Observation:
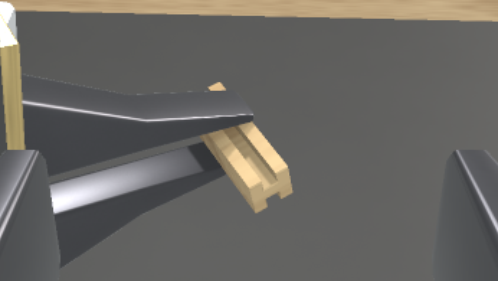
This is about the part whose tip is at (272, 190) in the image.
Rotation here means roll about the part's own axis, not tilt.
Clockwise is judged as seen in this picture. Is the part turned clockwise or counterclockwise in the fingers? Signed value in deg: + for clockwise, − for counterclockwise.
-20
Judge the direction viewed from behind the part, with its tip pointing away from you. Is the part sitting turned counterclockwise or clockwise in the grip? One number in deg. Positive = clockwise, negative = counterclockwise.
+20
